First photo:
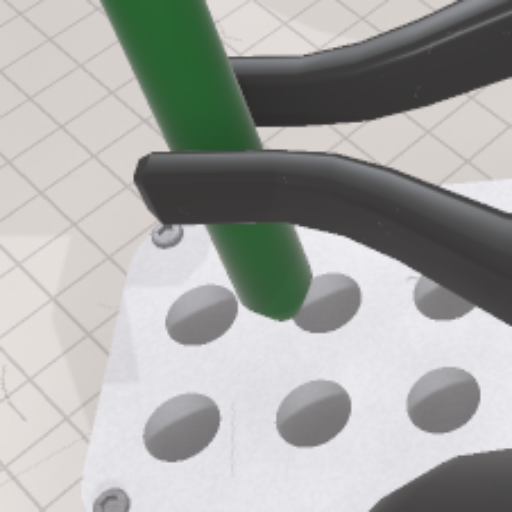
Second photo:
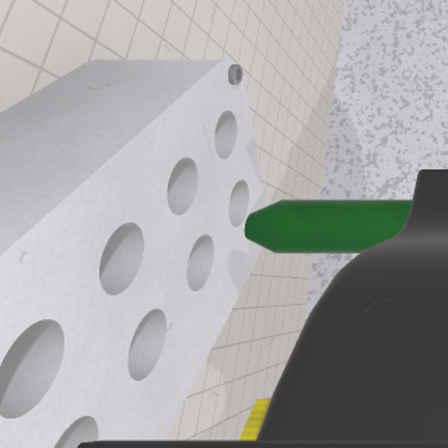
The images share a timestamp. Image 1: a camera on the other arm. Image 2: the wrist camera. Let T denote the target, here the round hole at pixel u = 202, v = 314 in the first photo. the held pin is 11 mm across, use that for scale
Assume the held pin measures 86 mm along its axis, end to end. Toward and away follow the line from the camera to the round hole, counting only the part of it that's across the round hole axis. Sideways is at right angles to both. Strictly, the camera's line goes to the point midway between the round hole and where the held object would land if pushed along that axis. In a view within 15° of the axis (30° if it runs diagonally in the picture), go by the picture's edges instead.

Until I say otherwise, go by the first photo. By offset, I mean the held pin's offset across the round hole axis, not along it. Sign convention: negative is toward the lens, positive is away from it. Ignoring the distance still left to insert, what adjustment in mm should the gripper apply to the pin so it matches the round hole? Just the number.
13.2
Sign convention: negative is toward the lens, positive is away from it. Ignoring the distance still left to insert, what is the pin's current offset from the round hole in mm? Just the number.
-13.2
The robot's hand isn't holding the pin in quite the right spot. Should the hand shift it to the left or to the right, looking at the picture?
It should shift it to the left.
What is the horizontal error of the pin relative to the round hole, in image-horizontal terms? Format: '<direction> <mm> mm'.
right 11.4 mm
